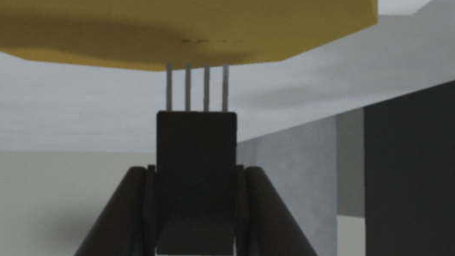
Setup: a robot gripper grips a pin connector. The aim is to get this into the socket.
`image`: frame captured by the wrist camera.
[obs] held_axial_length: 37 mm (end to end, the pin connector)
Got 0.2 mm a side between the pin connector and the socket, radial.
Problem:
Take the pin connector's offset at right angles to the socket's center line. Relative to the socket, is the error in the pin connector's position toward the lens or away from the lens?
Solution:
Toward the lens
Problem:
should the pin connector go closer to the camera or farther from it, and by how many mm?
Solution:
farther from the camera, 9.2 mm
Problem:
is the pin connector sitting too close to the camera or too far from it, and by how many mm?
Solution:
too close to the camera, 9.2 mm
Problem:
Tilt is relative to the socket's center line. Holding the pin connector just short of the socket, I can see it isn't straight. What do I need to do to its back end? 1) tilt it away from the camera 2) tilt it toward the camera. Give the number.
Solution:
2
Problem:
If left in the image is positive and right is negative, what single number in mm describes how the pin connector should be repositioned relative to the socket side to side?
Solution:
-2.8 mm
